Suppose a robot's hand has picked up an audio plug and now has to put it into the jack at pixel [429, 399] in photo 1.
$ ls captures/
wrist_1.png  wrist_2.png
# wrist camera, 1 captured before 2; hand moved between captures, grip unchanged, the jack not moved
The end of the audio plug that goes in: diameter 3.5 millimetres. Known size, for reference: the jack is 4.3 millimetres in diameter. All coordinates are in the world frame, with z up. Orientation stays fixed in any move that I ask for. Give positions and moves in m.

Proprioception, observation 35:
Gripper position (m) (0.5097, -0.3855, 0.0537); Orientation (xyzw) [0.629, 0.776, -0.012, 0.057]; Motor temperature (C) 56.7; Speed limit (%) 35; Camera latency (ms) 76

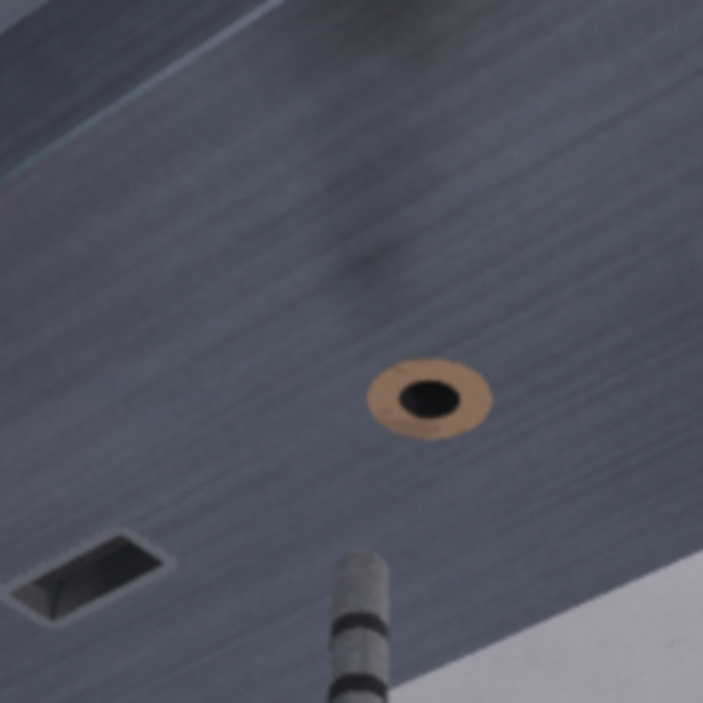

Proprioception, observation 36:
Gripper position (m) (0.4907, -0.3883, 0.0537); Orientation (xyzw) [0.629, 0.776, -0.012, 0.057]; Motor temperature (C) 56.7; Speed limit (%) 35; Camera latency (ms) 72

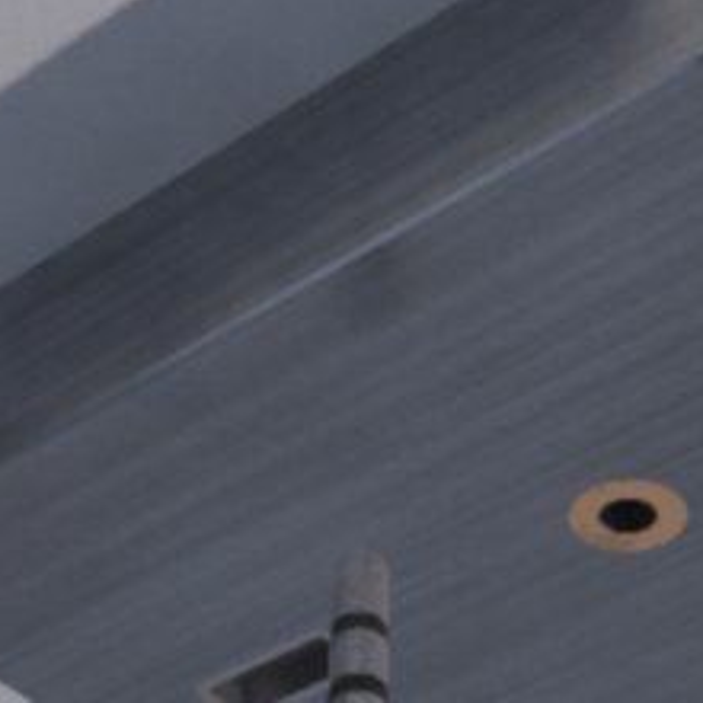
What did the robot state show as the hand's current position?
(0.4907, -0.3883, 0.0537)
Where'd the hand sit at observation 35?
(0.5097, -0.3855, 0.0537)
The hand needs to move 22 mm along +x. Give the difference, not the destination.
(0.0220, 0.0000, 0.0000)
